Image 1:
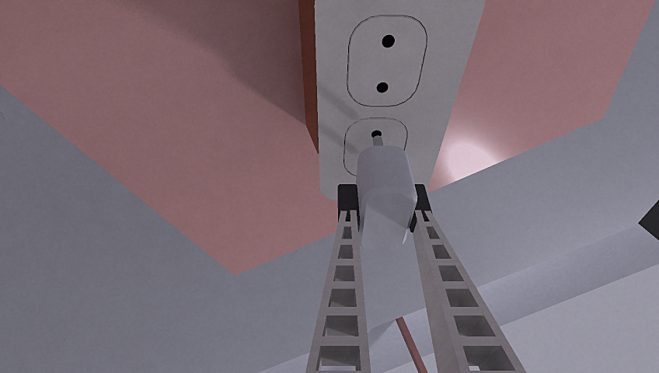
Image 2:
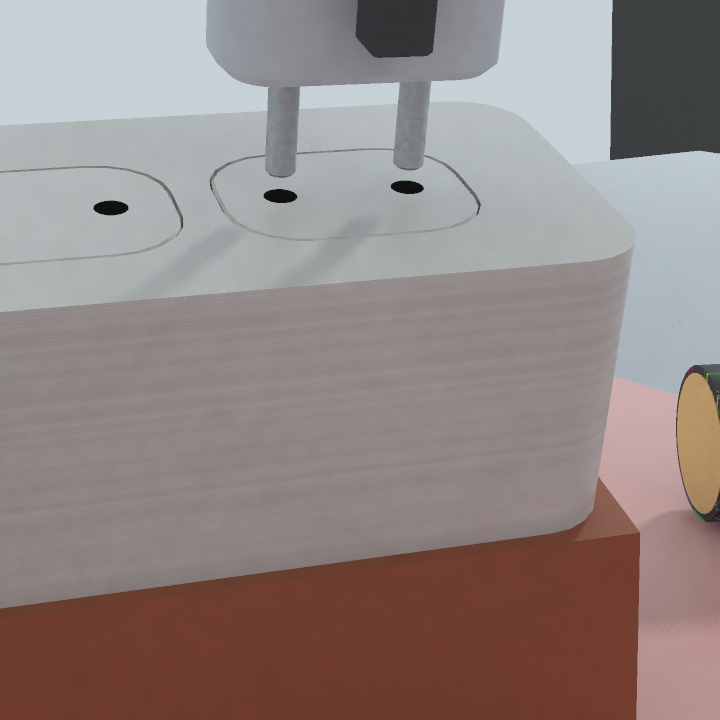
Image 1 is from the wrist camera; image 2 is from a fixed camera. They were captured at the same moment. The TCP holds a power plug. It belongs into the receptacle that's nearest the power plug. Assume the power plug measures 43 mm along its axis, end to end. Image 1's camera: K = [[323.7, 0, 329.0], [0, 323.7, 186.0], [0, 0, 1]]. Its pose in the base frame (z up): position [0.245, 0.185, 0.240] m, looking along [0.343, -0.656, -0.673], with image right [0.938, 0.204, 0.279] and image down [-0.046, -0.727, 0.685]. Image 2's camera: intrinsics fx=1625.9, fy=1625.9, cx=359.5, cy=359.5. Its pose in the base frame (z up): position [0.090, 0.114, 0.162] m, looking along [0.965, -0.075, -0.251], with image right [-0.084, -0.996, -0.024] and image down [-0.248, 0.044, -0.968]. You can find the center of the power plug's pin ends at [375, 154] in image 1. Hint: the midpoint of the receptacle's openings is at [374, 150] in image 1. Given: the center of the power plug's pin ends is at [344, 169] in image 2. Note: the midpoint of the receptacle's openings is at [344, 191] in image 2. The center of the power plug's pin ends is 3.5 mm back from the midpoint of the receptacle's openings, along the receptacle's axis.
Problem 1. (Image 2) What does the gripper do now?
It's lined up and straight, so guide it straight in.

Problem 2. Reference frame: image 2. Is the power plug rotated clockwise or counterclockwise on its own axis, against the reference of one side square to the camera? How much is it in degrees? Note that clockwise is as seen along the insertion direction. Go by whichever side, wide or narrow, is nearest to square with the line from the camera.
Counterclockwise, 18 degrees
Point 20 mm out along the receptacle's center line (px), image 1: [378, 178]
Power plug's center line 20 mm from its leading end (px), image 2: [354, 33]
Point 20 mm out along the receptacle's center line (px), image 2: [352, 58]
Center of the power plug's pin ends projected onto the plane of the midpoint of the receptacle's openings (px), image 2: [343, 191]
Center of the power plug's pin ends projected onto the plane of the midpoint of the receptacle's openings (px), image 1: [374, 149]
